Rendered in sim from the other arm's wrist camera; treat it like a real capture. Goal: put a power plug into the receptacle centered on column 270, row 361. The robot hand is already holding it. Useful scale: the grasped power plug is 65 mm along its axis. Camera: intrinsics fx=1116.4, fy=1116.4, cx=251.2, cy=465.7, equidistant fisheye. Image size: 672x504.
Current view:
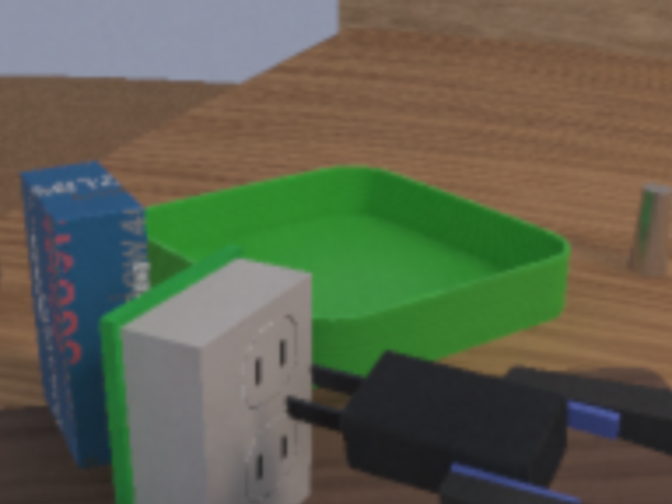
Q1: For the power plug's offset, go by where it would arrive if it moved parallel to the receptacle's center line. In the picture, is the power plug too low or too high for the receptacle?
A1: It's too low in the picture.

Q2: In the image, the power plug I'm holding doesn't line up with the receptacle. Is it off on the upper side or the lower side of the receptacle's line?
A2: lower

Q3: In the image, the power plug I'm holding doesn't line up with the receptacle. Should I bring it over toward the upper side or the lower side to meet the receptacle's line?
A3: upper

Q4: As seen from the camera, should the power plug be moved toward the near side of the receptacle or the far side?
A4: far
